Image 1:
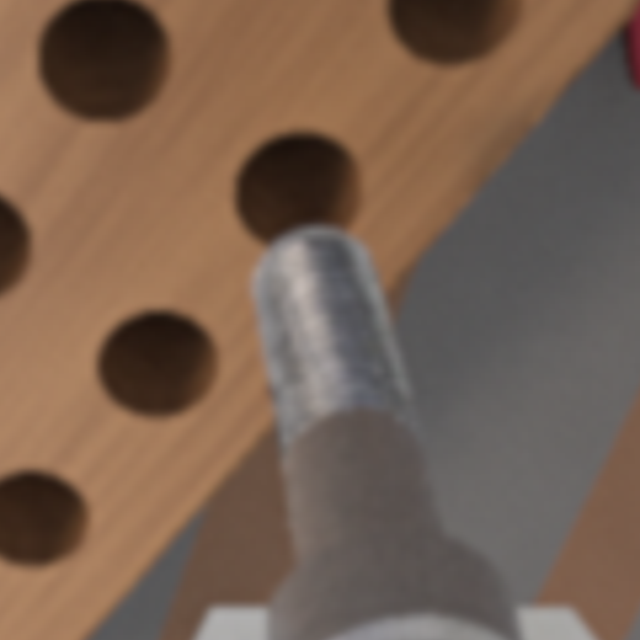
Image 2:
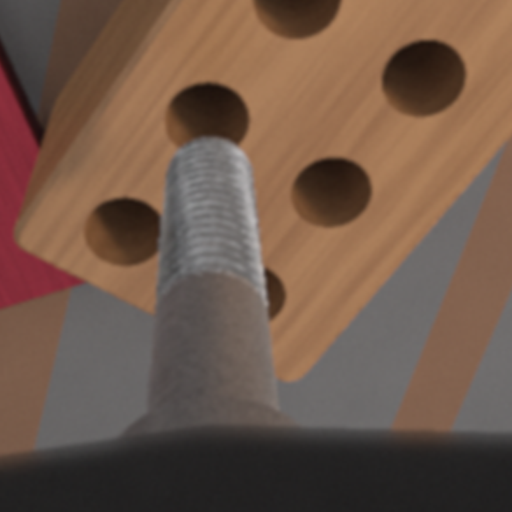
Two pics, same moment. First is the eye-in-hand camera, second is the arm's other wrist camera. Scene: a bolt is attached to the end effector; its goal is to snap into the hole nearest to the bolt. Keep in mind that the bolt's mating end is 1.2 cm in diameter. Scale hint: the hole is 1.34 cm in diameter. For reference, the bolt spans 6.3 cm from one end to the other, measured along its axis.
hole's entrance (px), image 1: (298, 192)
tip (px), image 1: (314, 280)
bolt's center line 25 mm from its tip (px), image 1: (345, 426)
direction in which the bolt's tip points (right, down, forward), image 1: [-0.02, -0.62, 0.78]
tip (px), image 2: (209, 174)
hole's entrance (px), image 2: (207, 120)
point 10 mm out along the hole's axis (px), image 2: (208, 152)
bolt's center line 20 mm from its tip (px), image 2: (210, 258)
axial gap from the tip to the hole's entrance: 17.9 mm
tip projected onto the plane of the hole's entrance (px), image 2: (206, 114)
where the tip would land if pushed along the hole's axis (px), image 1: (298, 203)

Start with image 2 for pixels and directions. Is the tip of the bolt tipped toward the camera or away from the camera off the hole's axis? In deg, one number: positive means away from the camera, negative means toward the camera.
+3

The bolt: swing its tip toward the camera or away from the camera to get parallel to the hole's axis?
toward

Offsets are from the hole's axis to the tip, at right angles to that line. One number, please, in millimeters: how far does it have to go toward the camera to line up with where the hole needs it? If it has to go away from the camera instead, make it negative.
-1.2 mm

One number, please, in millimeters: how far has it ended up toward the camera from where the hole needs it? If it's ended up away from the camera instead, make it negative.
+1.2 mm

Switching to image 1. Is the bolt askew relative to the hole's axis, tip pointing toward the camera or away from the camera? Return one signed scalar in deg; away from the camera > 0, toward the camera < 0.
-3

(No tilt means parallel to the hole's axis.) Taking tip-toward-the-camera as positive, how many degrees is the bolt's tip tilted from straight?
3 degrees
